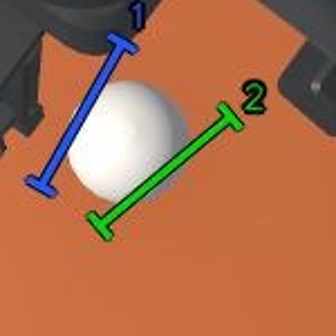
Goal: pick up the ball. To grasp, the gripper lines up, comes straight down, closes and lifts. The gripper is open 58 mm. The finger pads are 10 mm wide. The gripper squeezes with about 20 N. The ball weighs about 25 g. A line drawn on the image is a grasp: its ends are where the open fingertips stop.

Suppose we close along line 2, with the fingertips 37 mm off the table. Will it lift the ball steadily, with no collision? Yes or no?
No
